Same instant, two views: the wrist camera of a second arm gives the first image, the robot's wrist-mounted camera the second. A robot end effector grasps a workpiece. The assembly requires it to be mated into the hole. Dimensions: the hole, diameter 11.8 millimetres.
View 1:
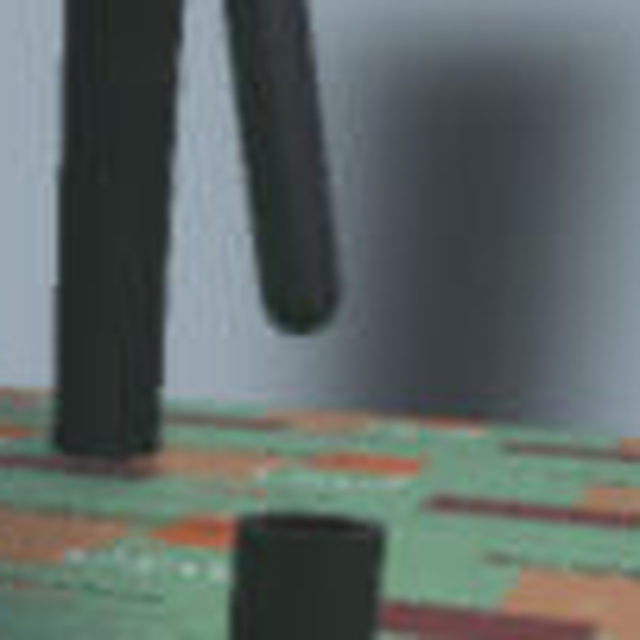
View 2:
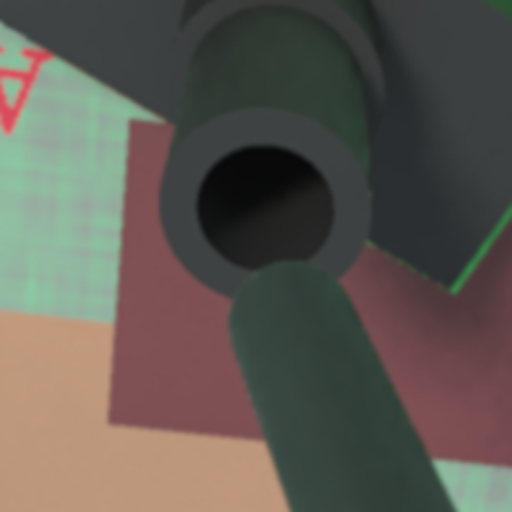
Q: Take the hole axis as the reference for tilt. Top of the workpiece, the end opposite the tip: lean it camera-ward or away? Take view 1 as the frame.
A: Camera-ward
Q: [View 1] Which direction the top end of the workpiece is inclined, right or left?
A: It is inclined to the left.
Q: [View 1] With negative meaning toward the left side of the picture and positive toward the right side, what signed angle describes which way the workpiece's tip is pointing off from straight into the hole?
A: +11°
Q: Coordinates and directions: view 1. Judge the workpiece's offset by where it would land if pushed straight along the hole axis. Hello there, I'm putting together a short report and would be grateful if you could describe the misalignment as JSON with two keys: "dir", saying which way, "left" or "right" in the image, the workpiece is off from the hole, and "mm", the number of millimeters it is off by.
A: {"dir": "left", "mm": 2.1}
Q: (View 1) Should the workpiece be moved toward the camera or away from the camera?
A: away from the camera
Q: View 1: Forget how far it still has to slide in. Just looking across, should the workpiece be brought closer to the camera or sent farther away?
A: farther away
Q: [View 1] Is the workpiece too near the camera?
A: Yes
